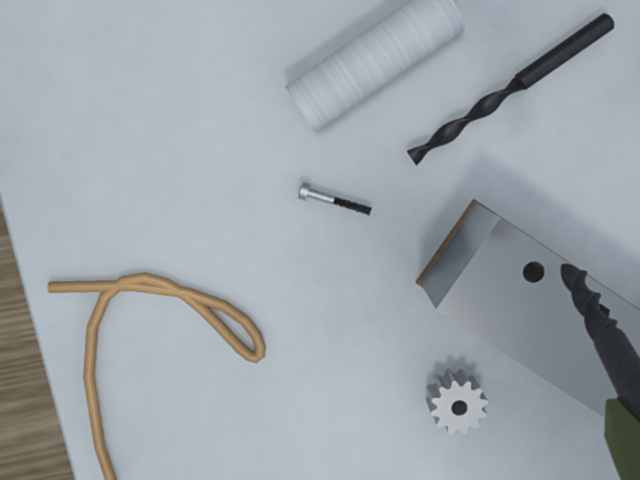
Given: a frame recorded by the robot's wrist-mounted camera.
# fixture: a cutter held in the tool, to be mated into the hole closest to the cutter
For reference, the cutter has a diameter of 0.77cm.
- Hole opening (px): [533, 272]
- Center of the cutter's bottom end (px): [571, 270]
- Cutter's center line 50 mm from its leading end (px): [606, 335]
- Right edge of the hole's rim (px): [544, 272]
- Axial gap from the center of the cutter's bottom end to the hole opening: 40 mm
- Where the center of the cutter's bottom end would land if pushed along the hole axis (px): [533, 246]
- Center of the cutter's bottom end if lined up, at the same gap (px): [572, 300]

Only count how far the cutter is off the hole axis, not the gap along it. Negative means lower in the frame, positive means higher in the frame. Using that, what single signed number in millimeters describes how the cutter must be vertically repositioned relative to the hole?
-10 mm

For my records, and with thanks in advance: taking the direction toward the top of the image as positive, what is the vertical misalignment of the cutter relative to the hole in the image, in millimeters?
+10 mm

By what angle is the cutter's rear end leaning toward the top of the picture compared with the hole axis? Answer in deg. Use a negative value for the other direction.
-6

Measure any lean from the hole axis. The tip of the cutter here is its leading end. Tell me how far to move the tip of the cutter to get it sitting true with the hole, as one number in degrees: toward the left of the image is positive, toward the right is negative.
10°

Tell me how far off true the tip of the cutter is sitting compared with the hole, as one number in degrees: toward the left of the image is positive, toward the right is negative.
-10°
